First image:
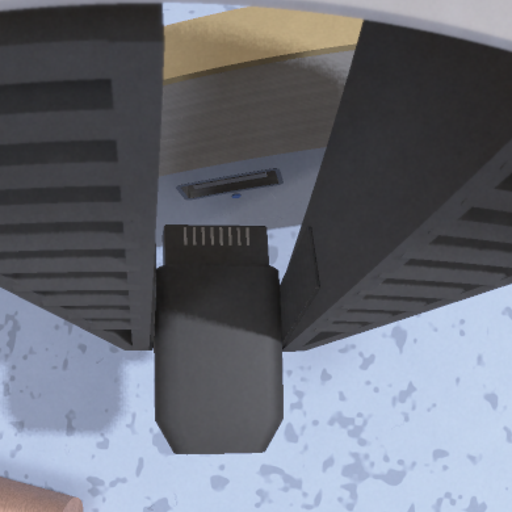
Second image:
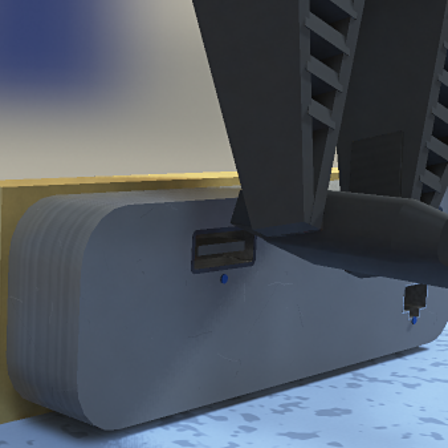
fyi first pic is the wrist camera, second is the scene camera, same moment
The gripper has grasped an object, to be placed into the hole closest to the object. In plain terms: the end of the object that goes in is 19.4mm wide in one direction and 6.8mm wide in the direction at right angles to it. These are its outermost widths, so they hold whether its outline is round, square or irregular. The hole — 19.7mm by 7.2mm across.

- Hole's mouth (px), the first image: (230, 184)
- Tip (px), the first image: (213, 230)
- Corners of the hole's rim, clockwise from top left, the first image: (180, 186), (275, 170), (279, 183), (189, 198)
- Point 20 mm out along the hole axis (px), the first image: (242, 277)
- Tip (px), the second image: (264, 221)
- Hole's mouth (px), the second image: (225, 248)
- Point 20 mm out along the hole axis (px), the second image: (307, 261)
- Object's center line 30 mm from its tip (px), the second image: (400, 240)
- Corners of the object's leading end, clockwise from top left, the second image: (239, 189), (297, 219), (288, 251), (229, 223)
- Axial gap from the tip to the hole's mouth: 12 mm
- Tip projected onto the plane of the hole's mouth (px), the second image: (216, 214)
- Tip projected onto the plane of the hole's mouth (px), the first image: (206, 174)

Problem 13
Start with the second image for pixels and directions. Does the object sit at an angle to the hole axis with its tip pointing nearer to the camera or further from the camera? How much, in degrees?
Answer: Further, 4°

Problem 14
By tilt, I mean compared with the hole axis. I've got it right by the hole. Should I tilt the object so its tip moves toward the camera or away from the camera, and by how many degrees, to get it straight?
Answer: Tip toward the camera, 4°

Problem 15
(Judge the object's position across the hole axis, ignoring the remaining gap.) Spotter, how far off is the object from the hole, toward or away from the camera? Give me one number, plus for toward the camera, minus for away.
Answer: +4 mm

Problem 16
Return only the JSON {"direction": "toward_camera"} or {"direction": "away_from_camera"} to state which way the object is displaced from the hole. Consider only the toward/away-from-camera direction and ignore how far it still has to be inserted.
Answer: {"direction": "toward_camera"}

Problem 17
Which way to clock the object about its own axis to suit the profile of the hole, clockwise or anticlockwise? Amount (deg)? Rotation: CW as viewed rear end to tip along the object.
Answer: Anticlockwise, 20°

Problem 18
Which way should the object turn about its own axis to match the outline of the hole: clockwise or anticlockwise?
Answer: Anticlockwise

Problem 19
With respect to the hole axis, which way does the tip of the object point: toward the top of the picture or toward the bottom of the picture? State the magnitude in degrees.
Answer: Up, 1°

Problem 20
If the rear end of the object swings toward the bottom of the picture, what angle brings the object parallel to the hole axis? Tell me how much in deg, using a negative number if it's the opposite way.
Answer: -1
